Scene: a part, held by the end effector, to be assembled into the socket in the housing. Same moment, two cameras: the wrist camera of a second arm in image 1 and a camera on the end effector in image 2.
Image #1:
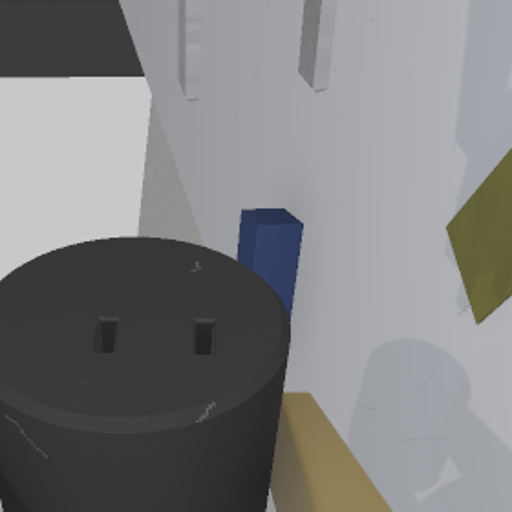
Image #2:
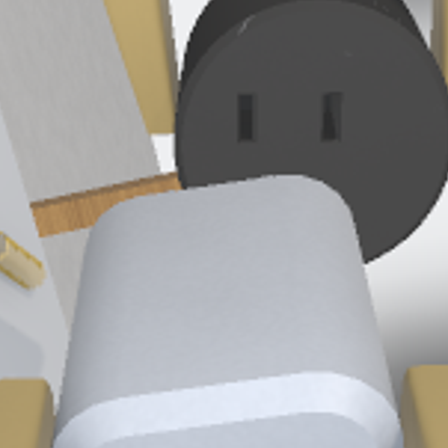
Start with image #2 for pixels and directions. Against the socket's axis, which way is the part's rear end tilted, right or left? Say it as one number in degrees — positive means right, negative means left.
1
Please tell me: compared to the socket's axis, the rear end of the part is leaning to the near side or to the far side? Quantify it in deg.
4 deg to the far side
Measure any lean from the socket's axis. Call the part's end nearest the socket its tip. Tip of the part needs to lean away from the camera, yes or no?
Yes
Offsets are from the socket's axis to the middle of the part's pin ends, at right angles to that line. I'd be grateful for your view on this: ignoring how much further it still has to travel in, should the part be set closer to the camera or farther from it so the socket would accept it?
closer
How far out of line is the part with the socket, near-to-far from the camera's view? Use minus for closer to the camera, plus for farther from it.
+1.6 mm
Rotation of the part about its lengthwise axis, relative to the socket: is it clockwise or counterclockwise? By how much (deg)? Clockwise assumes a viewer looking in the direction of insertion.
8 deg counterclockwise
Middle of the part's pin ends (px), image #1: (250, 88)
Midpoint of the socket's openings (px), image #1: (155, 335)
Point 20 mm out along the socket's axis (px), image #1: (153, 189)
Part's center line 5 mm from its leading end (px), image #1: (253, 34)
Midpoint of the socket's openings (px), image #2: (289, 118)
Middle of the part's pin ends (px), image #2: (221, 204)
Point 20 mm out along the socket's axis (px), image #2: (294, 163)
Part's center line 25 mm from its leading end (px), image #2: (224, 296)
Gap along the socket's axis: 30.0 mm
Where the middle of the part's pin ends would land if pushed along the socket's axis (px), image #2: (223, 132)
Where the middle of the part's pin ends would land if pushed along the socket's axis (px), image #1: (232, 327)
